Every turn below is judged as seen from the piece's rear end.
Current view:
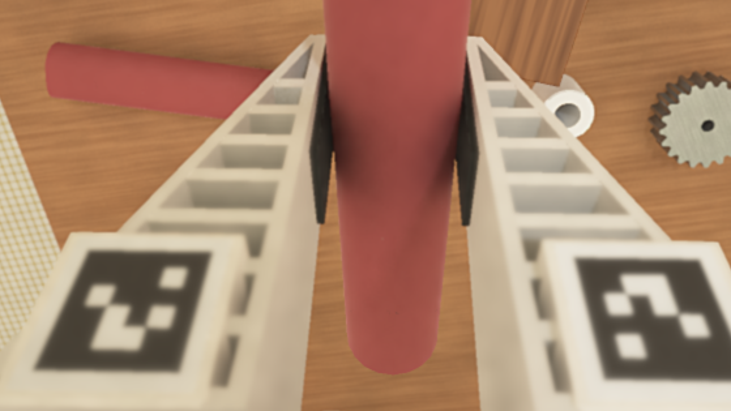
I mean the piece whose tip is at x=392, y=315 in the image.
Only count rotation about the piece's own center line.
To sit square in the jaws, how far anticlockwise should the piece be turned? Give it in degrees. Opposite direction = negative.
-2

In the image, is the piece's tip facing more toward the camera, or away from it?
away
